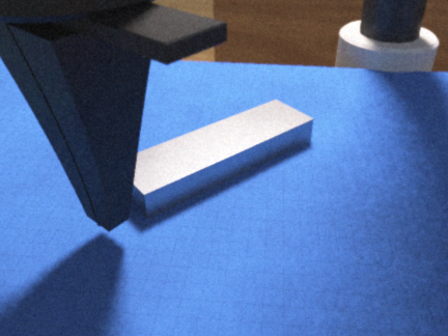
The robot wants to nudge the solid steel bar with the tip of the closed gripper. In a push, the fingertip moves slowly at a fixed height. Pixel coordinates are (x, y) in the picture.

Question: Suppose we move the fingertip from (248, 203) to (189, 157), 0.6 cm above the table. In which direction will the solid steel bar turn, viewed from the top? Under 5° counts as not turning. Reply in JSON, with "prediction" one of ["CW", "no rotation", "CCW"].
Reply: {"prediction": "CW"}

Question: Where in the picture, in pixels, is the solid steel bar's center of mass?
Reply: (221, 150)

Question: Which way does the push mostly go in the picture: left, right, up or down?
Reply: left
